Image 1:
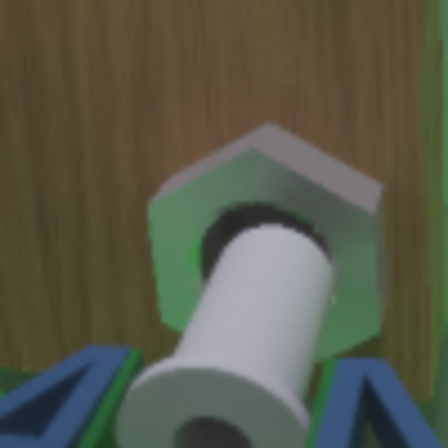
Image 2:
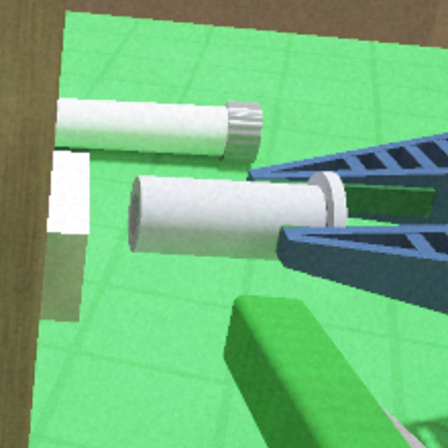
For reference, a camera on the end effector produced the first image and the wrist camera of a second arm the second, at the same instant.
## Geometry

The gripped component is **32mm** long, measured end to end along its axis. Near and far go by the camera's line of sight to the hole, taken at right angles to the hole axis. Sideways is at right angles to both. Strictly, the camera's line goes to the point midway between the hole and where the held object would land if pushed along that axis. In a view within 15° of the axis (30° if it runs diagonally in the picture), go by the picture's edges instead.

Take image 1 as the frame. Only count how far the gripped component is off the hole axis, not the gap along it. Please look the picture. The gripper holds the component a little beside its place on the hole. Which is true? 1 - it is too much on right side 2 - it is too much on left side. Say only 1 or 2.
1

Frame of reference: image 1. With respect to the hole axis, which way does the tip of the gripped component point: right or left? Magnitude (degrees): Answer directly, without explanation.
left, 2.4°

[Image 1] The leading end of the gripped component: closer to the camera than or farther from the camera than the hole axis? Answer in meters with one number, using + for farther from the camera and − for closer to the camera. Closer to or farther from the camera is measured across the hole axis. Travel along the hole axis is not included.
-0.0051

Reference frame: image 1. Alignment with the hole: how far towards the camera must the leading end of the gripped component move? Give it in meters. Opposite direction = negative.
-0.0051
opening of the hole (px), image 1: (262, 271)
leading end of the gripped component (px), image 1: (275, 279)
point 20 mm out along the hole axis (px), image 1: (220, 355)
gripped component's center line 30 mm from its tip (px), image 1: (218, 436)
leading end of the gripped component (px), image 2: (134, 214)
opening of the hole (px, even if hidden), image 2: (79, 240)
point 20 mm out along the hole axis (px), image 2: (199, 247)
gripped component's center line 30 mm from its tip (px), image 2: (313, 224)
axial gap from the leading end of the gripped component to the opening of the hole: 0.0091 m
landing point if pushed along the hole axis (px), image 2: (80, 211)
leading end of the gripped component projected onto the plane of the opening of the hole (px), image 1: (292, 244)

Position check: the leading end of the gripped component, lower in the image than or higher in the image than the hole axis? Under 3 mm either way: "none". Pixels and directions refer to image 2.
higher

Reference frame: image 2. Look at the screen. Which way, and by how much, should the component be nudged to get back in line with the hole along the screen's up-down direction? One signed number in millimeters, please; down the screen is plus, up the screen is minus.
+5.1 mm

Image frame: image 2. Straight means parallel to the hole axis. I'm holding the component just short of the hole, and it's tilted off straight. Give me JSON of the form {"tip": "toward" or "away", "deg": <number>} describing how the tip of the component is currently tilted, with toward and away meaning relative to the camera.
{"tip": "toward", "deg": 2.4}

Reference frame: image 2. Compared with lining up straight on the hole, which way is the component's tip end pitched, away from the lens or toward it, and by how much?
Toward the lens, 2.4°
